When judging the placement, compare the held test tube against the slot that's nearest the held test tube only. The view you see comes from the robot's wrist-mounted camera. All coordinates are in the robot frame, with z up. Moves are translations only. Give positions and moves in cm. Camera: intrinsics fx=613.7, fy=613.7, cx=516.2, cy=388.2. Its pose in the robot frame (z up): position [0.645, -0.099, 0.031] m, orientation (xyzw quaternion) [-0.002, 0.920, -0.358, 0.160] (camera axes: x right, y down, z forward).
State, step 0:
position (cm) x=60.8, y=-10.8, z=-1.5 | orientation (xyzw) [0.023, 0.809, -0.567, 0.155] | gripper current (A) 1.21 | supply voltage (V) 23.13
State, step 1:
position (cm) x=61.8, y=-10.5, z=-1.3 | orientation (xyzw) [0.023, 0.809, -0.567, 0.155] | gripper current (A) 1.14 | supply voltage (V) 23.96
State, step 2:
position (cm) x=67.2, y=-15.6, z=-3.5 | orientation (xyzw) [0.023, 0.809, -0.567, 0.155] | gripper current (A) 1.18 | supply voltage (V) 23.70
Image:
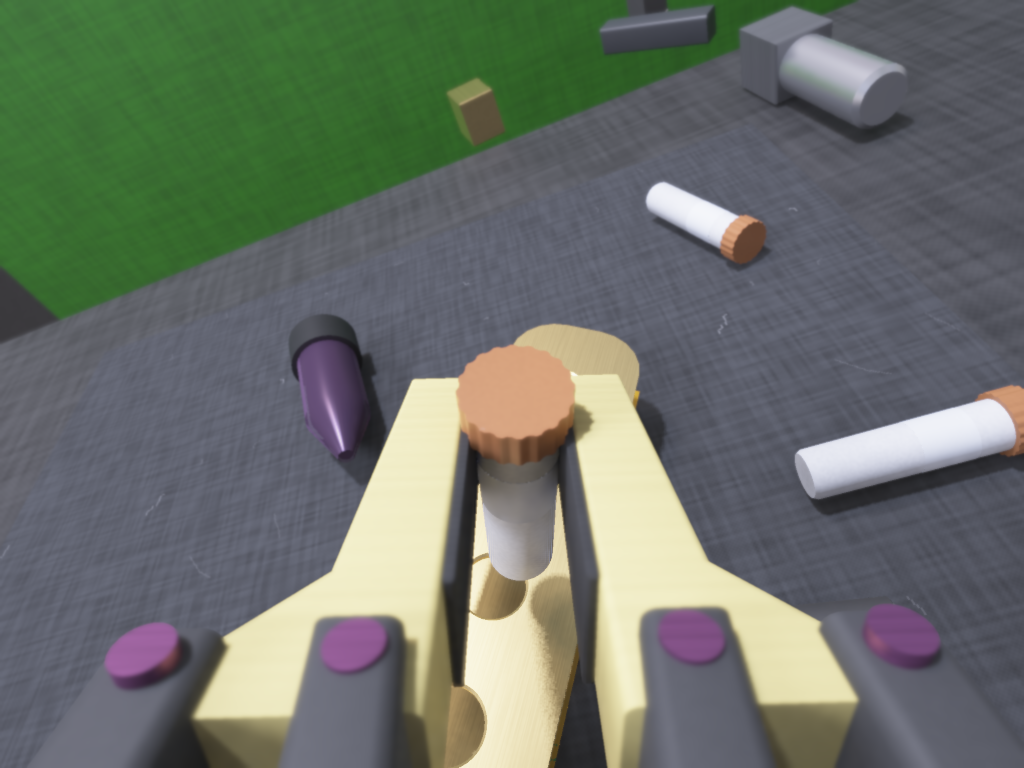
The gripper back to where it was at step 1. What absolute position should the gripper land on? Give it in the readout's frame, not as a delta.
x=61.8, y=-10.5, z=-1.3

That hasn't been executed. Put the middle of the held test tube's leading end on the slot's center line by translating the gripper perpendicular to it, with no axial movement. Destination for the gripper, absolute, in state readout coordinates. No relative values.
x=67.7, y=-15.5, z=-3.4

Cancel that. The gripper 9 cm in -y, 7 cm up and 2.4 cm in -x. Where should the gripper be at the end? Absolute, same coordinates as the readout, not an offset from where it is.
x=64.8, y=-24.6, z=3.5
